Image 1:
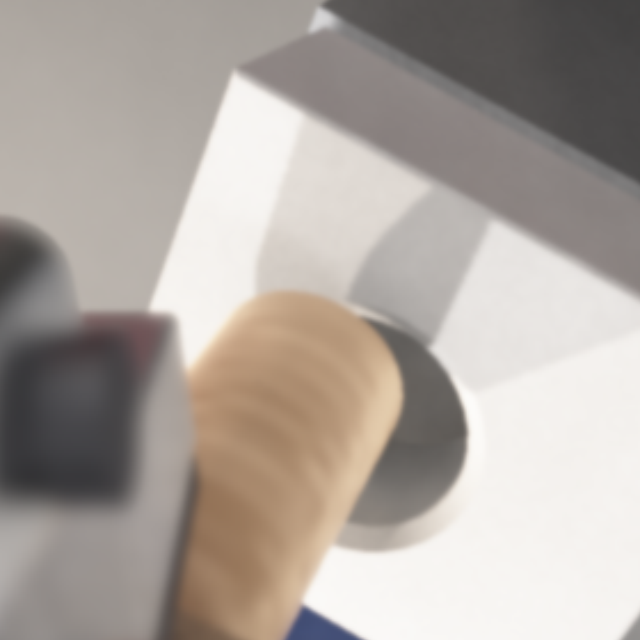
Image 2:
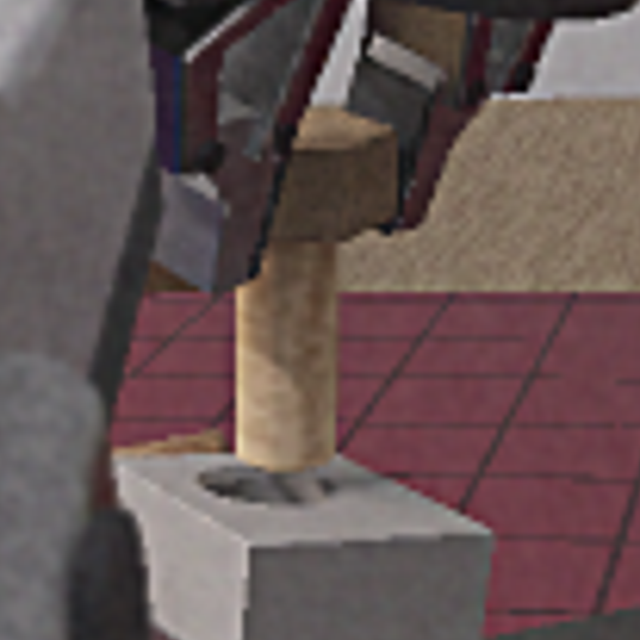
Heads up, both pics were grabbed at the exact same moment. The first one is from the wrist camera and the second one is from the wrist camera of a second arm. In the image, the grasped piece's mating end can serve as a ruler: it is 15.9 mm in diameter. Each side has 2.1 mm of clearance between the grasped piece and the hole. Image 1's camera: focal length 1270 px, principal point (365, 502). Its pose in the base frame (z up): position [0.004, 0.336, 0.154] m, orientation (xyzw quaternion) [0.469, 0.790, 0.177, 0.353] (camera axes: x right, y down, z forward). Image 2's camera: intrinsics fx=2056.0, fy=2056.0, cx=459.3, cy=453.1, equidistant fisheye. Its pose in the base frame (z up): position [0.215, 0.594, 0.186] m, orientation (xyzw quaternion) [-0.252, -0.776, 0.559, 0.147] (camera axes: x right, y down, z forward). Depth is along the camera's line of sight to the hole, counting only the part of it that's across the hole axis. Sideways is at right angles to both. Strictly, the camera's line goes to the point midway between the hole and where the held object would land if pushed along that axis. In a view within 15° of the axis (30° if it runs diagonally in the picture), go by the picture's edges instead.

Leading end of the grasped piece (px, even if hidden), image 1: (310, 373)
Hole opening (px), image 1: (349, 433)
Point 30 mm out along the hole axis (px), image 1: (197, 628)
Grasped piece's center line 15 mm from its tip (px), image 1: (238, 485)
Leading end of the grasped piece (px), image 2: (286, 455)
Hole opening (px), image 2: (269, 485)
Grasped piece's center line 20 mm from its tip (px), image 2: (287, 334)
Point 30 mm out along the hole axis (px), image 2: (288, 295)
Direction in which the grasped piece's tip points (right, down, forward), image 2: [-0.04, 0.93, 0.36]
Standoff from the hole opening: 3.5 mm
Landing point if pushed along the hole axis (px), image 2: (284, 476)
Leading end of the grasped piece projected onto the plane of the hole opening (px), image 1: (325, 356)
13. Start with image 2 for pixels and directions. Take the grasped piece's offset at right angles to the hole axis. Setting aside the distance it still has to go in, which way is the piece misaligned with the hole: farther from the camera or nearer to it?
Farther
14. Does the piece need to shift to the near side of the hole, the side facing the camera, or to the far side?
near
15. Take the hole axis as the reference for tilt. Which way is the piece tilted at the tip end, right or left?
Right
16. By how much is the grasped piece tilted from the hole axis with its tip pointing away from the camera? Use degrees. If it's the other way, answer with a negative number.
8.0
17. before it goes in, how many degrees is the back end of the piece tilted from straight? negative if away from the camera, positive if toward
+8.0°
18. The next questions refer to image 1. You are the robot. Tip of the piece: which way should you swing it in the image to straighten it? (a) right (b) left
a
